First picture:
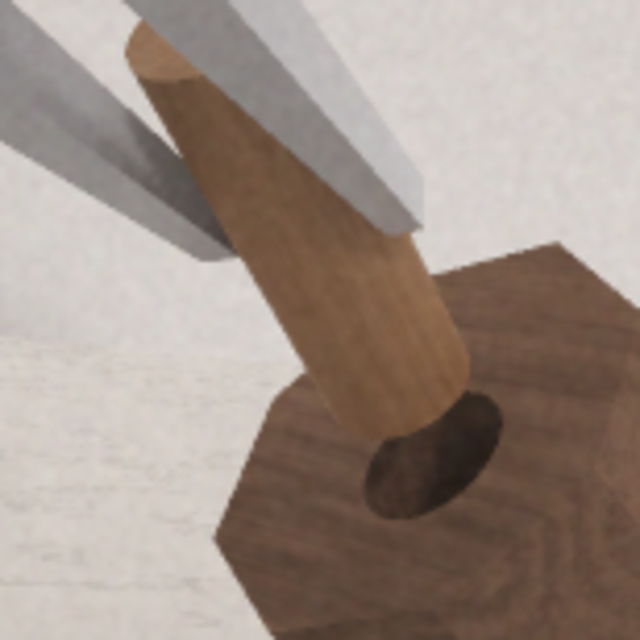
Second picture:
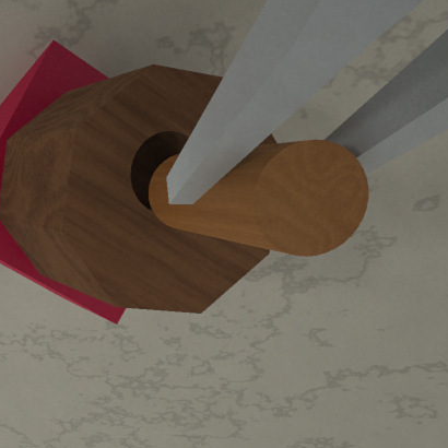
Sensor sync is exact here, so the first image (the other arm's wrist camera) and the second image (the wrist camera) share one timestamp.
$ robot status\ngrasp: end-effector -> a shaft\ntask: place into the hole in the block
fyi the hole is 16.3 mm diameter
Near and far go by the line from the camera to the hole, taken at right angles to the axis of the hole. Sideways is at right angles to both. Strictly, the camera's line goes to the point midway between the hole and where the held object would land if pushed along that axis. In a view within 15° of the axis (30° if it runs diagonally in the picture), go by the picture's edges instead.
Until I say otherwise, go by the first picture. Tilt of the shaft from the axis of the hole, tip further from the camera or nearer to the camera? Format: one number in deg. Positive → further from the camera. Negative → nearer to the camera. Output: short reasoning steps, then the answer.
If it were straight, the shaft would be seen about 59° from end-on
It's seen about 52° from end-on
Its back end leans 59 - 52 = 7° nearer to the camera, so its tip points further from the camera
=> 7
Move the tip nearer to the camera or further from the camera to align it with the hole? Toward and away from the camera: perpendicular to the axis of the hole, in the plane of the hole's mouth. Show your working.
The first picture: tip at [400, 384], hole at [431, 454]
The second picture: tip at [186, 191], hole at [167, 172]
Let g be the gap along the axis, d the offset away from the first picture's camera, and s the offset to the right in the first picture
s ≈ 2.1 mm
In the first picture it looks 7.0 mm out along the axis: 0.83 g + 0.55 d = 7.0
In the second picture it looks 3.5 mm across the axis (down is positive): 0.79 d + 0.61 s = 3.5
Solving: g = 6.6 mm, d = 2.8 mm
=> nearer
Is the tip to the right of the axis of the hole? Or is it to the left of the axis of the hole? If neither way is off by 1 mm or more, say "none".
right
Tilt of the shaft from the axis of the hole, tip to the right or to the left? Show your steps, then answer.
Tip at [400, 384]
20 mm back along its center line: [315, 224]
If it were straight, that would be at [274, 234]
The difference has a component of 38.0 px to the right
At about 11.25 px/mm, that's 38.0 / 11.25 = 3.4 mm
Its back end leans asin(3.4 / 20) = 10° that way, so its tip points to the left
=> left
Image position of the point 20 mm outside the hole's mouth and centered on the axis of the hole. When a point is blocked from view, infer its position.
[310, 313]
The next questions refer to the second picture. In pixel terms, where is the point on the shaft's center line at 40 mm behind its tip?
[308, 198]
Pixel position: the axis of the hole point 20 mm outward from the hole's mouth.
[234, 172]
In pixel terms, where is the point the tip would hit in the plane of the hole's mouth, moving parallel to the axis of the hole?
[166, 190]
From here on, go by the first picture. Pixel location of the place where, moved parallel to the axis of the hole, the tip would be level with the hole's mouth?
[438, 429]
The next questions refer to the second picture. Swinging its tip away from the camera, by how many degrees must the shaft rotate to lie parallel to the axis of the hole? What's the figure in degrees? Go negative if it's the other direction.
-13
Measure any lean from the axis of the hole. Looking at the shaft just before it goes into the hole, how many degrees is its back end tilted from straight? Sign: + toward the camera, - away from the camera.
+13°
